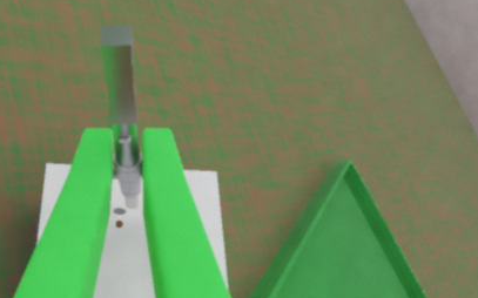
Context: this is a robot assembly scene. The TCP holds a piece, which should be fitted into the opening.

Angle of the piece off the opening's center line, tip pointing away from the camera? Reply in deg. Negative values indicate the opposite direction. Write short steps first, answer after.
Tip at (132, 205)
50 mm back along its center line: (121, 85)
If it were straight, that would be at (150, 80)
The difference has a component of 8.2 px closer to the camera
At about 3.64 px/mm, that's 8.2 / 3.64 = 2.3 mm
Its tail end leans asin(2.3 / 50) = 3° that way, so its tip points farther from the camera
Final answer: +3

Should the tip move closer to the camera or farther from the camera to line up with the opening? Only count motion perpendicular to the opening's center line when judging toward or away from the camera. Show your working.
Tip at (132, 205), opening at (119, 211)
Gap along the axis ≈ 6.9 mm
Pushed straight in, it lands at (130, 219)
Its miss has a component of 6.8 px closer to the camera
Scale that way ≈ 3.42 px/mm
Offset = 6.8 / 3.42 = 2.0 mm
Final answer: farther

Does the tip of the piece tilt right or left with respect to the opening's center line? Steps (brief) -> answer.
Tip at (132, 205)
50 mm back along its center line: (121, 85)
If it were straight, that would be at (150, 80)
The difference has a component of 28.6 px left
At about 4.74 px/mm, that's 28.6 / 4.74 = 6.0 mm
Its tail end leans asin(6.0 / 50) = 7° that way, so its tip points right
Final answer: right

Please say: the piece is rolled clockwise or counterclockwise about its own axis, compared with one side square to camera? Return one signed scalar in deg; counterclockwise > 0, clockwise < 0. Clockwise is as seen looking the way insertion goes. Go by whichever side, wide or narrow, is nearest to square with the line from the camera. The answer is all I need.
-5
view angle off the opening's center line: 30°
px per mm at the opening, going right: 3.7
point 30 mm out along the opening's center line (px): (127, 145)
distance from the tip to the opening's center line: 3.7 mm
